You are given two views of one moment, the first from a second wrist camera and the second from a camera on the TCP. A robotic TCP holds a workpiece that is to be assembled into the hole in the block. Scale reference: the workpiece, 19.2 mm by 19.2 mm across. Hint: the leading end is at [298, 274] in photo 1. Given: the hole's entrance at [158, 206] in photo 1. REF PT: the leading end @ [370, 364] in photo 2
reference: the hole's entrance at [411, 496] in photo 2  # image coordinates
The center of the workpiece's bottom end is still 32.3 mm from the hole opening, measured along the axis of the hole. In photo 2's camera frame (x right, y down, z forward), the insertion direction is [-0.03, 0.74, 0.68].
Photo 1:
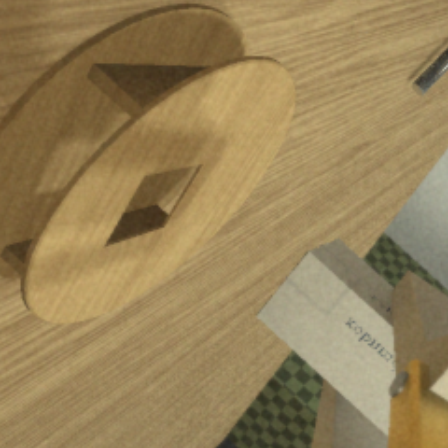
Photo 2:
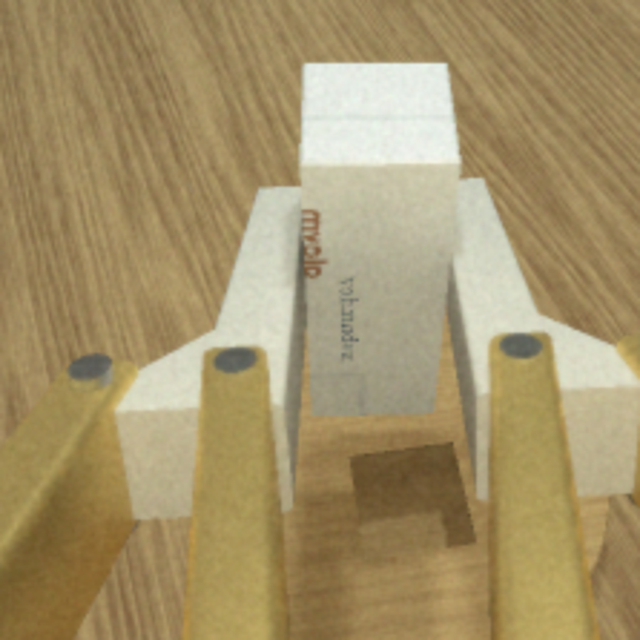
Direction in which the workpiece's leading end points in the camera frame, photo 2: [-0.03, 0.74, 0.68]

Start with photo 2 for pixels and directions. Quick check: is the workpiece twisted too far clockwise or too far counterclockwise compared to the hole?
clockwise
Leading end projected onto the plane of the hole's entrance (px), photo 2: [368, 464]
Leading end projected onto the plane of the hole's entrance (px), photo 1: [192, 178]
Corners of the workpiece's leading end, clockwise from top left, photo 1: [307, 251], [335, 238], [290, 294], [257, 313]

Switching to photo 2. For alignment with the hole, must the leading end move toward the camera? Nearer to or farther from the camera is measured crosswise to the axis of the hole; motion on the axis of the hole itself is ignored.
Yes

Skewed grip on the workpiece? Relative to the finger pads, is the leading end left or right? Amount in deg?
3° left
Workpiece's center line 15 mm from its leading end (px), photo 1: [347, 319]

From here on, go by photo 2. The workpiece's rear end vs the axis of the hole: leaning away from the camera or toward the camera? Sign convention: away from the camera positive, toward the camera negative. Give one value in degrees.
0
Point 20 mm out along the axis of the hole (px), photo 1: [224, 267]
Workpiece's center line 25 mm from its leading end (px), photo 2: [373, 266]

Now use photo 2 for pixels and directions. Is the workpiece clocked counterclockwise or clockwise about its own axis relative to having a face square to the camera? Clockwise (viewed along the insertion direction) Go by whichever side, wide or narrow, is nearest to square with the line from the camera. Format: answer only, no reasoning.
Counterclockwise
